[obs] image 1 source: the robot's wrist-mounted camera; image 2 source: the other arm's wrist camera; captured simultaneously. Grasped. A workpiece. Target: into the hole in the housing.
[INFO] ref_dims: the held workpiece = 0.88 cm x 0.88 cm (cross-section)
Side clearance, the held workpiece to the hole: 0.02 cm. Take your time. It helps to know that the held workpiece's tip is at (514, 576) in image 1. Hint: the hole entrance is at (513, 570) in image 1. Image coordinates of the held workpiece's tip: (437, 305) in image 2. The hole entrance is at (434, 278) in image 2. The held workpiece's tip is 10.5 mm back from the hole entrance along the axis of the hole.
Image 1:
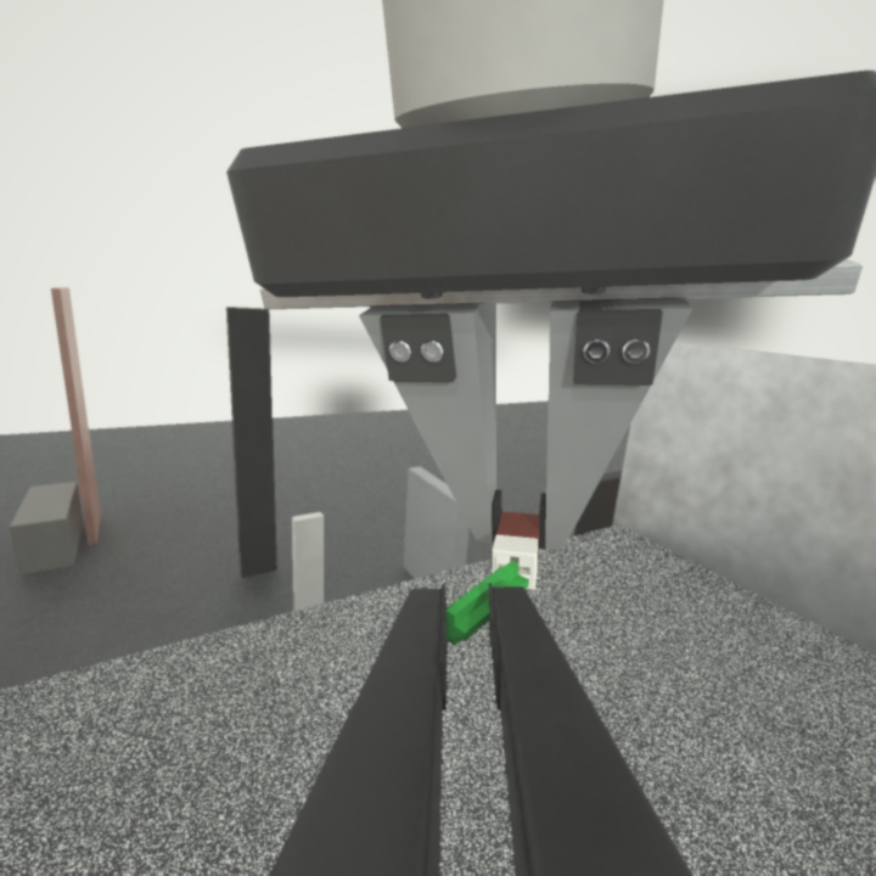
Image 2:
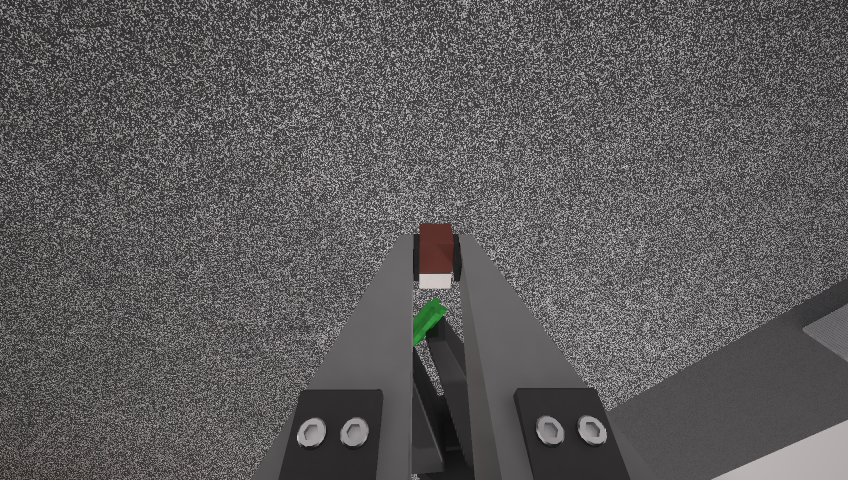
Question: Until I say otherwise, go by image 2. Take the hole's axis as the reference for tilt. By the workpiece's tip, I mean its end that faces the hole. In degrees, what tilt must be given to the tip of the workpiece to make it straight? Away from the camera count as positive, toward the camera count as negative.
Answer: -3.8°

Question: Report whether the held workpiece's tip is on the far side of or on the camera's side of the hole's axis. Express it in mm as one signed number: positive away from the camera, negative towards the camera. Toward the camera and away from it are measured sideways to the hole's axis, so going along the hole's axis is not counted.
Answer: -5.8

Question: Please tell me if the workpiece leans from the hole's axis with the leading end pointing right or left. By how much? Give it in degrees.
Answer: Right, 28.3°

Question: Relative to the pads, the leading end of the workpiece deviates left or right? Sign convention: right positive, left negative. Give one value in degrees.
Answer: 41.3

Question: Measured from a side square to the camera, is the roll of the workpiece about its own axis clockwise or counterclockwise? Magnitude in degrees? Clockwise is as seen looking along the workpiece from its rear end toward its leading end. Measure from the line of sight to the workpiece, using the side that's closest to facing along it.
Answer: Clockwise, 30.9°

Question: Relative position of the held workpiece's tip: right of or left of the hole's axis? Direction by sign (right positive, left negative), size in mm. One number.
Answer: 1.9

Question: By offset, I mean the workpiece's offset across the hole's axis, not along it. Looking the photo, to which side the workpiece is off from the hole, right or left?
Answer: Right

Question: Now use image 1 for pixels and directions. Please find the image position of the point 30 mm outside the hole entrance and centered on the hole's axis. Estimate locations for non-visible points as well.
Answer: (499, 646)

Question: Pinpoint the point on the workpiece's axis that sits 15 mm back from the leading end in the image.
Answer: (480, 604)

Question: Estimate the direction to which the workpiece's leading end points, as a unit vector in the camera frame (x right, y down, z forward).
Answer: [0.68, -0.27, 0.68]

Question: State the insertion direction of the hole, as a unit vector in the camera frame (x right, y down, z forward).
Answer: [0.25, -0.36, 0.90]

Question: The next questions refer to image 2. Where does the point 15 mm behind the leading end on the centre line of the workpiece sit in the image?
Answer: (420, 326)

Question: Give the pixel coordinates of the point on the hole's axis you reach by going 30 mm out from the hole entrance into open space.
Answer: (432, 323)

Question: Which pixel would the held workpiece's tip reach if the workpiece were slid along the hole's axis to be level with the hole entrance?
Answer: (438, 288)

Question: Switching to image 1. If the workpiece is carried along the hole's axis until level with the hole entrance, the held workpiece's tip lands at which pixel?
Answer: (518, 553)
